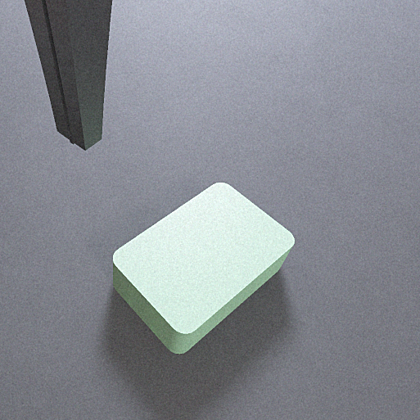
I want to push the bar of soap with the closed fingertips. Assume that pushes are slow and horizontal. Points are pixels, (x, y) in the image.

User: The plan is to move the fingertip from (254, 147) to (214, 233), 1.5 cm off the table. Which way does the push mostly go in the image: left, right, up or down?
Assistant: down

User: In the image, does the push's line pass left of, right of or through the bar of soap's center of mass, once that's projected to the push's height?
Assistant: Through it

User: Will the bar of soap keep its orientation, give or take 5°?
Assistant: Yes.
